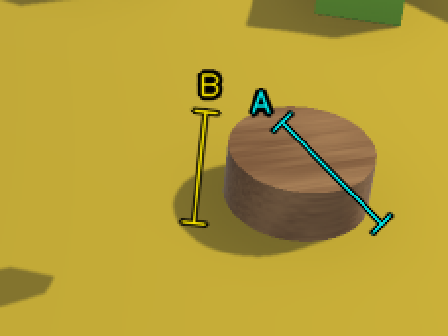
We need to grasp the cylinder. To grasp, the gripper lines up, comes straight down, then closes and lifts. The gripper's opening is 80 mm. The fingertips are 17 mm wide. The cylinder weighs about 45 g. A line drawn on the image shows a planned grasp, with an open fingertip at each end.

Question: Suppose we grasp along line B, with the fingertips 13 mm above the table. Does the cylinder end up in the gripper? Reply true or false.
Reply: false
